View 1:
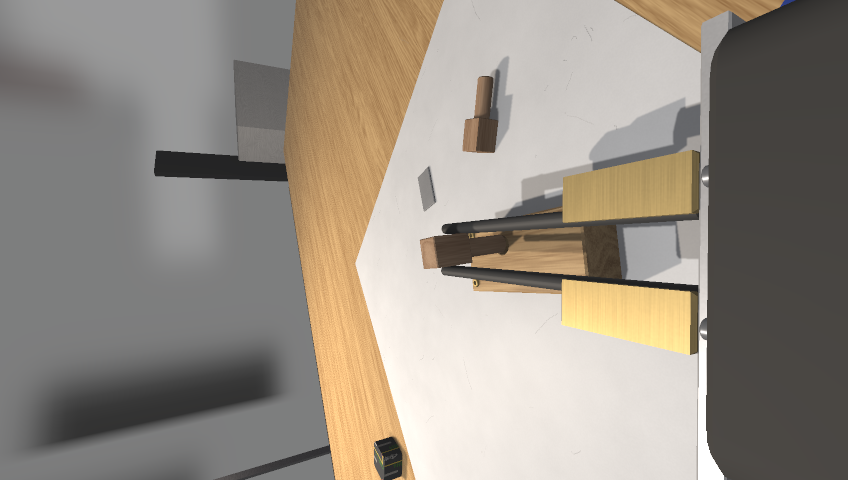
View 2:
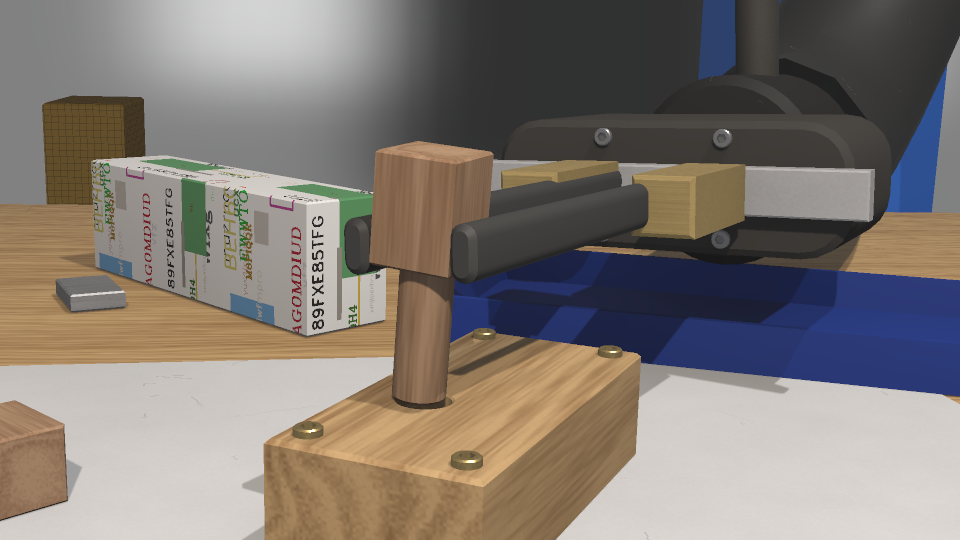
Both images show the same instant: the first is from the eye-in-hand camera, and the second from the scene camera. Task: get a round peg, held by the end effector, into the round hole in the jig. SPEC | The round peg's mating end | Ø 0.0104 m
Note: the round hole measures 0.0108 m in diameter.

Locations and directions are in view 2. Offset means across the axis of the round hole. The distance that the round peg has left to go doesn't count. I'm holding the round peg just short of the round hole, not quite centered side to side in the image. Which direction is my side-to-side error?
Leftward.
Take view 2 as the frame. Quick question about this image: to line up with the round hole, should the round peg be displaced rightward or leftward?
It should be displaced rightward.
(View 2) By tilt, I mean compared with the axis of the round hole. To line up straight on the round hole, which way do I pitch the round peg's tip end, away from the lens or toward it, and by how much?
Toward the lens, 3°
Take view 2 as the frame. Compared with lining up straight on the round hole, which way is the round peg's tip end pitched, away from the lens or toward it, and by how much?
Away from the lens, 3°
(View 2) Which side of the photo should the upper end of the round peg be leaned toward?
The left.
